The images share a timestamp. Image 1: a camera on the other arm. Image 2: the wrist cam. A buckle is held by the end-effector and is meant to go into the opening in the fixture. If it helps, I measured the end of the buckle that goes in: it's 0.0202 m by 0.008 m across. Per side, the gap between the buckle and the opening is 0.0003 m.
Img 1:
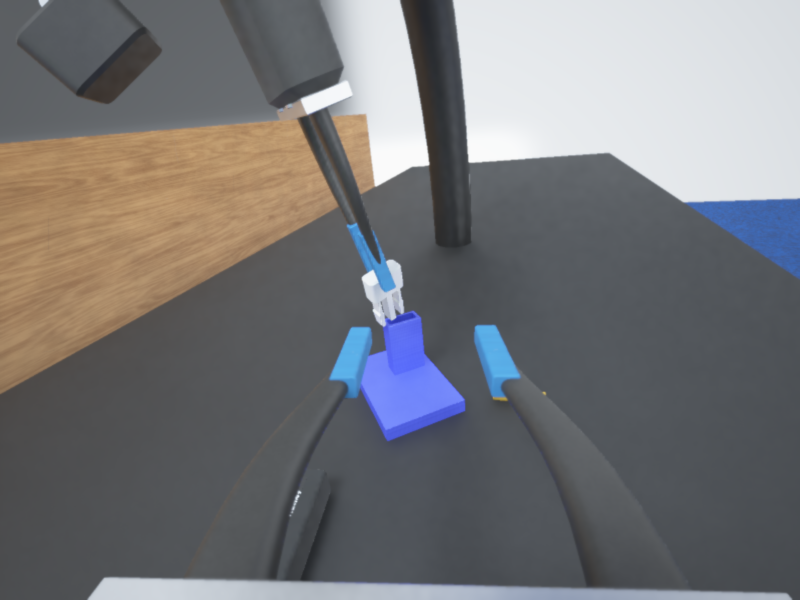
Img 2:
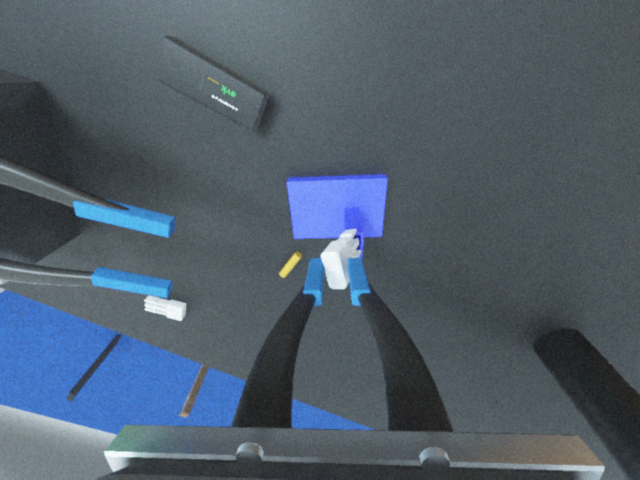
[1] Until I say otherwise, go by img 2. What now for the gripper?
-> Tilt the buckle's tail end 18° right and 12° farther from the camera, pivoting on its tip. Turn it 15° clockwise, as seen from its tail end. Move the buckle 8.6 mm farther from the camera. Then slide it straight in.

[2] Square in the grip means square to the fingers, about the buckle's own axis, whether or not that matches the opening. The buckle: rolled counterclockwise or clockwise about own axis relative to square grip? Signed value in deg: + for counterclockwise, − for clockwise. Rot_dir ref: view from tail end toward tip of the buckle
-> 13

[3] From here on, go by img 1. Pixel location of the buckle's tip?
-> (390, 316)

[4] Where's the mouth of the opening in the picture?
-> (401, 318)

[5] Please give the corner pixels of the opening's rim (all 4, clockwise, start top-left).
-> (385, 320), (412, 312), (417, 317), (389, 325)

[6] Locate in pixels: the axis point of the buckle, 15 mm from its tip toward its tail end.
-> (387, 302)

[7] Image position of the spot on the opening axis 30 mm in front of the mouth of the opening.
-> (396, 280)

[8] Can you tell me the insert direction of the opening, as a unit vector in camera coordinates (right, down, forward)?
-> [0.10, 0.89, 0.44]

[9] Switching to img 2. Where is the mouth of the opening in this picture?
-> (354, 246)

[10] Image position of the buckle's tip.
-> (353, 241)

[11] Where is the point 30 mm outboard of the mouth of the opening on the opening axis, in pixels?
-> (358, 273)

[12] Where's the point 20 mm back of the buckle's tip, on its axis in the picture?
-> (345, 253)

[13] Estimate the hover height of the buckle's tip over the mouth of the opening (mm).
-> 5.1

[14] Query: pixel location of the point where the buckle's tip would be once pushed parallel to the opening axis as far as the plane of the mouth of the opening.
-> (353, 237)

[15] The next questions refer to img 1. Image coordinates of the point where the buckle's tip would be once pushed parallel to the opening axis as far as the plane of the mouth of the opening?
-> (391, 322)
